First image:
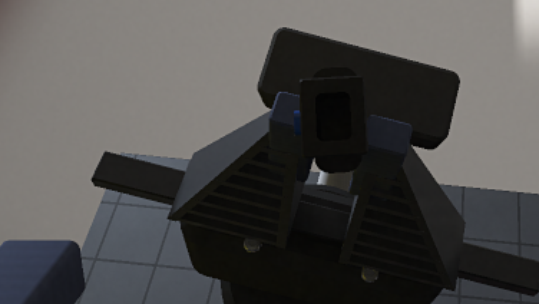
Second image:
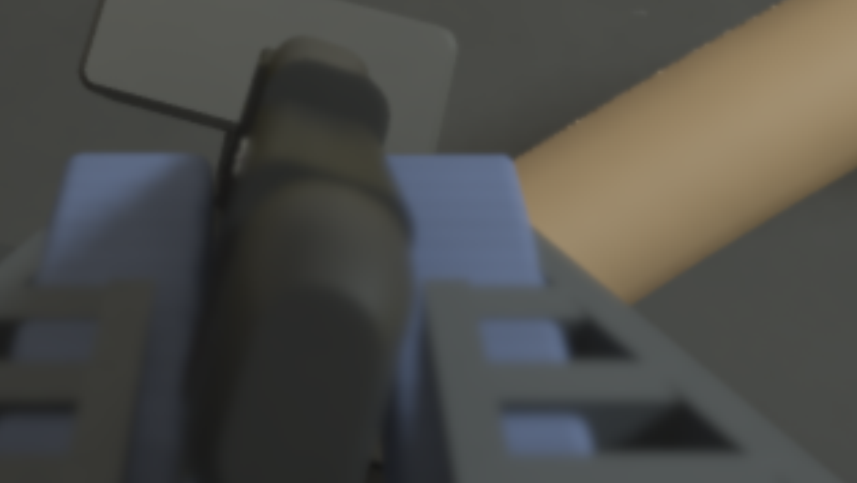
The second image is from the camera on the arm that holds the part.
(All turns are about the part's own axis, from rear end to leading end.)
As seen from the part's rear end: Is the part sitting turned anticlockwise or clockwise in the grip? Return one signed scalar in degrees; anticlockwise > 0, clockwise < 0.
-17.8
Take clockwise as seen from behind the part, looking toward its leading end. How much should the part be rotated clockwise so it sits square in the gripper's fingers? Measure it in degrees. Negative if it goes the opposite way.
-17.8
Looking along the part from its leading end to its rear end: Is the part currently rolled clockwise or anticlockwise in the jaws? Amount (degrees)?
17.8° anticlockwise
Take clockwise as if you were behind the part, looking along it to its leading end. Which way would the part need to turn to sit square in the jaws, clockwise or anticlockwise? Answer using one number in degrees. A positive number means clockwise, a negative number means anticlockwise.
-17.8
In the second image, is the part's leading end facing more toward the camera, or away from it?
away
